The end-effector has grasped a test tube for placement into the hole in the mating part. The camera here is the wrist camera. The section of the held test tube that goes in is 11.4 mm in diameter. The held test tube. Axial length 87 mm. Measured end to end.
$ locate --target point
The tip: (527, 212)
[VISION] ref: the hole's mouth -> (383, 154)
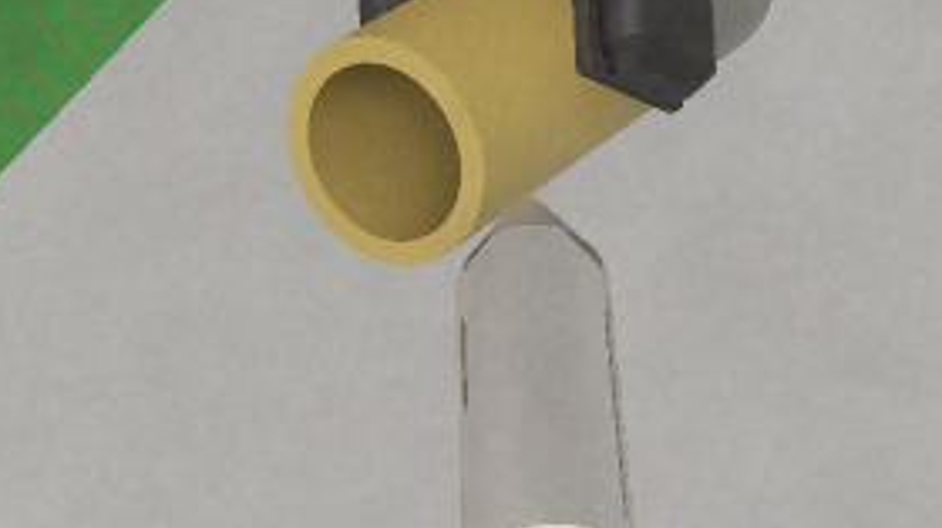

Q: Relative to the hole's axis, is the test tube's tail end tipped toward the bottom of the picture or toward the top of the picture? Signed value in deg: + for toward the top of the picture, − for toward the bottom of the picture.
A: -27
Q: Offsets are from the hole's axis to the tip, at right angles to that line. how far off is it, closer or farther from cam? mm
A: closer, 9.7 mm
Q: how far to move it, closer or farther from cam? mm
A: farther, 9.7 mm
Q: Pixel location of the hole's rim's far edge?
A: (326, 194)
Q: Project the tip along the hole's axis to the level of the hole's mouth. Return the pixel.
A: (533, 208)
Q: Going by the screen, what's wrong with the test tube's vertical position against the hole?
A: It's low
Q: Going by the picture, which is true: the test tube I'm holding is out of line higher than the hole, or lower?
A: lower
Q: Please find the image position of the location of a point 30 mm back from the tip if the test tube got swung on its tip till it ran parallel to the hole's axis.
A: (308, 370)
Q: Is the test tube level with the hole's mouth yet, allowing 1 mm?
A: Yes
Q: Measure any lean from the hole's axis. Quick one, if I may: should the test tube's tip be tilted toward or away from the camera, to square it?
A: Toward
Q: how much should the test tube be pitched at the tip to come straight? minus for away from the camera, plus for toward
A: +20°
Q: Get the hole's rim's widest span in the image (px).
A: 188 px
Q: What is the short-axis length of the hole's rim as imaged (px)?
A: 142 px
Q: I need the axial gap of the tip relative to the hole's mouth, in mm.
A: 0.9 mm
